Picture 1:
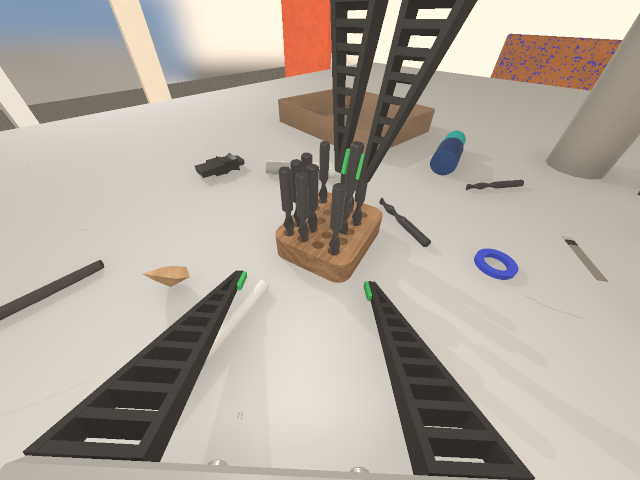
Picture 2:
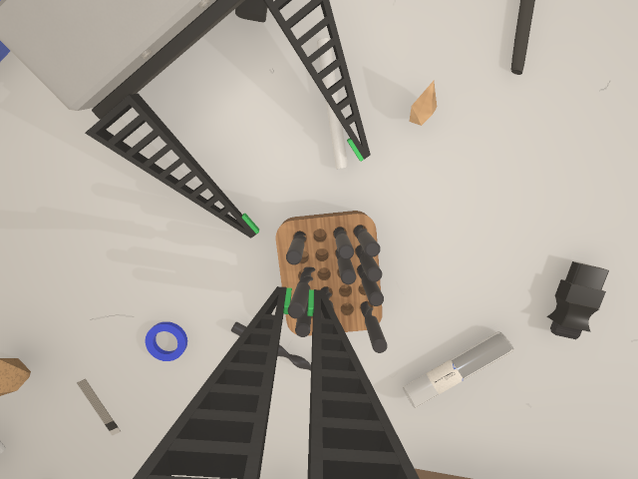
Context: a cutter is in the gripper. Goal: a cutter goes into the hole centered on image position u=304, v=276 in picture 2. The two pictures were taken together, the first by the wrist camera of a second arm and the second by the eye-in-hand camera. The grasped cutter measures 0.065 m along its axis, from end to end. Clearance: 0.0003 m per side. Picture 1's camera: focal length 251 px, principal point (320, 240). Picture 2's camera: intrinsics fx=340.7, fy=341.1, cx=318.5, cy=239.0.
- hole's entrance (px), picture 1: (349, 231)
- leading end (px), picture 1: (342, 232)
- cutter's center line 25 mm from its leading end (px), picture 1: (347, 203)
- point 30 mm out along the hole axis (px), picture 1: (354, 195)
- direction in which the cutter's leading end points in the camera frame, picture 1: [-0.07, 0.71, 0.70]
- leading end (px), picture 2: (309, 269)
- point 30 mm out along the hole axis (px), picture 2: (301, 293)
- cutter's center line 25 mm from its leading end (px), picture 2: (305, 282)
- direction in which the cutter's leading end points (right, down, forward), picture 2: [0.06, -0.18, 0.98]
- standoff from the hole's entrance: 0.4 mm
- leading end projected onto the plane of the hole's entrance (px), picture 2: (309, 269)
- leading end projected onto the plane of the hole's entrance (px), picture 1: (342, 232)
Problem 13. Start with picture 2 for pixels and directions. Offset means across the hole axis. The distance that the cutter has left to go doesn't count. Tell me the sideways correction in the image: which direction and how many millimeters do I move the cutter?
Left, 2.5 mm
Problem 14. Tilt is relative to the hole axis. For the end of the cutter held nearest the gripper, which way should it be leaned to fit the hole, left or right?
right
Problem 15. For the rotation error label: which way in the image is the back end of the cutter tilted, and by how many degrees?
Left, 3°
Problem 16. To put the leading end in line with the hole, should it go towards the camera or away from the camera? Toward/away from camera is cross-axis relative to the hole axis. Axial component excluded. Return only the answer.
away
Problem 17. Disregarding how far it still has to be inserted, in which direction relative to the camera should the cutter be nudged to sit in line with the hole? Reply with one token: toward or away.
away
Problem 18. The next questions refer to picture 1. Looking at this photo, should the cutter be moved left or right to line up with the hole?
It should be moved right.
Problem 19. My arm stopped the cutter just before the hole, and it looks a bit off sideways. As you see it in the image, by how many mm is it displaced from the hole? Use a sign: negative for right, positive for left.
+4.9 mm
